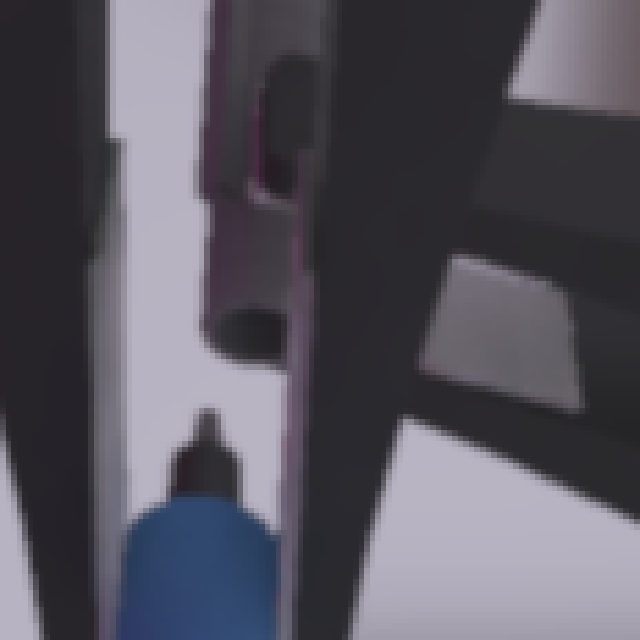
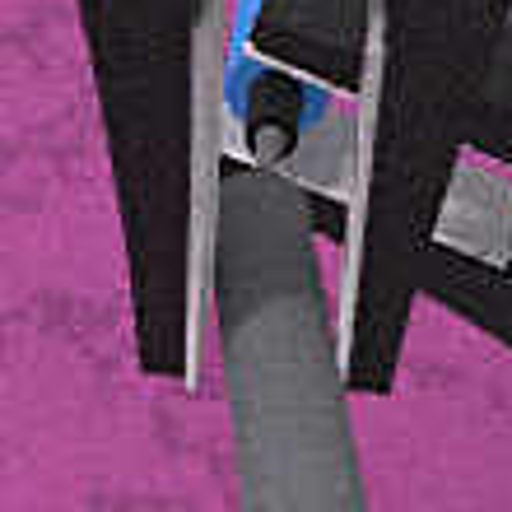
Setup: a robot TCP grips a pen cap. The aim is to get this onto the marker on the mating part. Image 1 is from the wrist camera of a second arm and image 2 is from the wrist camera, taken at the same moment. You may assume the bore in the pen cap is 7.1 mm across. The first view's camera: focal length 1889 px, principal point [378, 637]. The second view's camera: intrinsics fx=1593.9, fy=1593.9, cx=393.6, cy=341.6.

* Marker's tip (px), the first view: [208, 416]
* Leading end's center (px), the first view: [257, 334]
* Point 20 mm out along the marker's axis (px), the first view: [217, 256]
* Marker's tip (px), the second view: [266, 170]
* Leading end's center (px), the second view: [256, 208]
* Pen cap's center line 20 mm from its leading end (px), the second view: [280, 358]
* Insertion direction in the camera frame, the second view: [0.02, -0.66, 0.75]
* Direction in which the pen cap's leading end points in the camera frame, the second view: [-0.16, -0.70, 0.70]
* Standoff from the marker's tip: 12 mm
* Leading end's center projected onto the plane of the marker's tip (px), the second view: [265, 138]
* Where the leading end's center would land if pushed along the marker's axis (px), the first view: [254, 430]
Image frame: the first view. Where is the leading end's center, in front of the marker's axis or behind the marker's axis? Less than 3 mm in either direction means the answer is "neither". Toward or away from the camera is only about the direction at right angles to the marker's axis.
neither
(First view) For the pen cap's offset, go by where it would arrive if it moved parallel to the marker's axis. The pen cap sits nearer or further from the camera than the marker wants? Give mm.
Further, 1 mm.
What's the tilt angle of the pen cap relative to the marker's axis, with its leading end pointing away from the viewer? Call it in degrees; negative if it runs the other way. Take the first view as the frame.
+11
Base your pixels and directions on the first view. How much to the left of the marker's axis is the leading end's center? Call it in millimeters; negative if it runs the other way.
-4
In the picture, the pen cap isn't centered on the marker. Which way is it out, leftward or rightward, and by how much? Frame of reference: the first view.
Rightward, 4 mm
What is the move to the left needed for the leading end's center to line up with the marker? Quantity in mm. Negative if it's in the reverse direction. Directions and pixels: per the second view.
0
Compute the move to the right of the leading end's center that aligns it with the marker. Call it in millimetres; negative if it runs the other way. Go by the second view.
0
